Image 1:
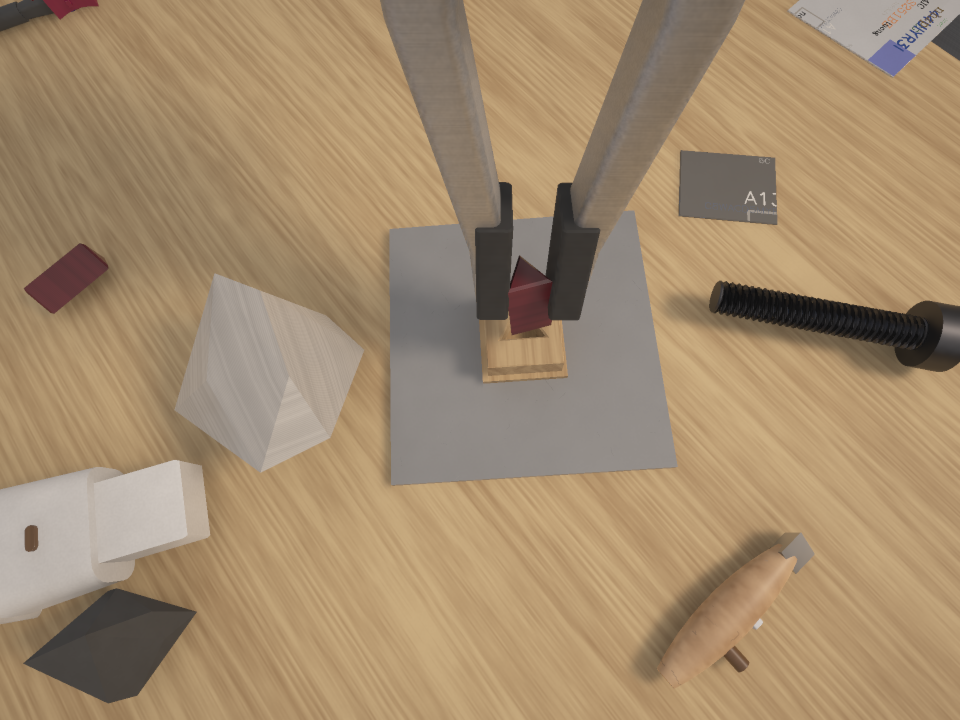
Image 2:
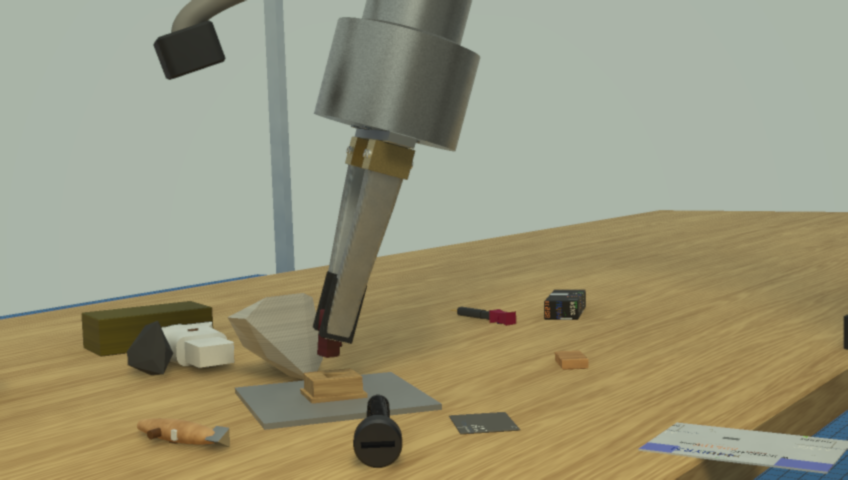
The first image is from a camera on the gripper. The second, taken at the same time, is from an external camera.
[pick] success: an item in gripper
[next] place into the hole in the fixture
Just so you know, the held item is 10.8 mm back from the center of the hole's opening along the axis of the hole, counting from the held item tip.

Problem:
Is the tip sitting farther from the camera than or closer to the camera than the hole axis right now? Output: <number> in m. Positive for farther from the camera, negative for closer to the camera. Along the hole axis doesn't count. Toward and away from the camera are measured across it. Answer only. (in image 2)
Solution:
-0.0021
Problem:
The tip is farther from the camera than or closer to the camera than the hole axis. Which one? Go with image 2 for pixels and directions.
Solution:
closer
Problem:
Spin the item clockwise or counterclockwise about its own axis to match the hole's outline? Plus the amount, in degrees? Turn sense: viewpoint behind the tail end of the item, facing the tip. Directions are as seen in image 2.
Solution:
10° clockwise
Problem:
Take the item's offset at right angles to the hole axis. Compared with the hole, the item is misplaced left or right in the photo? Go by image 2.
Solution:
Left
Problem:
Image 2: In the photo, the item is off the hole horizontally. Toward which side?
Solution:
The left side
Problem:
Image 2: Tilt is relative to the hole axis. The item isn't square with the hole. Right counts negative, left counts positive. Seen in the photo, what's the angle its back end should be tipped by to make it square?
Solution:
6°
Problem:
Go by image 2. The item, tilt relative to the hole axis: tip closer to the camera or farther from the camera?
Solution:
closer
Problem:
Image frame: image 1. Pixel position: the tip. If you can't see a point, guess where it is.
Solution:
[528, 321]
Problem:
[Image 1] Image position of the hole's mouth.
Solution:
[522, 325]
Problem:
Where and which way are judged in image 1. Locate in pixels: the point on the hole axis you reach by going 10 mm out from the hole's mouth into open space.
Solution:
[523, 314]
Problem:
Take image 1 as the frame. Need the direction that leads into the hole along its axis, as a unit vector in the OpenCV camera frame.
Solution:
[0.05, 0.30, 0.95]
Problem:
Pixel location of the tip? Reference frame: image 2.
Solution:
[327, 356]
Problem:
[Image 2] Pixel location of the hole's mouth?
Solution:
[332, 374]
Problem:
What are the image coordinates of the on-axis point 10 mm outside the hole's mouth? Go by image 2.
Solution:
[331, 357]
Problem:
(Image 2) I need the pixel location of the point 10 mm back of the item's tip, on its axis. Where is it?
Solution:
[328, 339]
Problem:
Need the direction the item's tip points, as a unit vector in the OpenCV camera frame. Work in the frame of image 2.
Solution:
[-0.06, 1.00, 0.01]
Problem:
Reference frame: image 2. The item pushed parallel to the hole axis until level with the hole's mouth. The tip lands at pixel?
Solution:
[328, 375]
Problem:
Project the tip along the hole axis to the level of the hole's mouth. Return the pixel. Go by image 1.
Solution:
[527, 333]
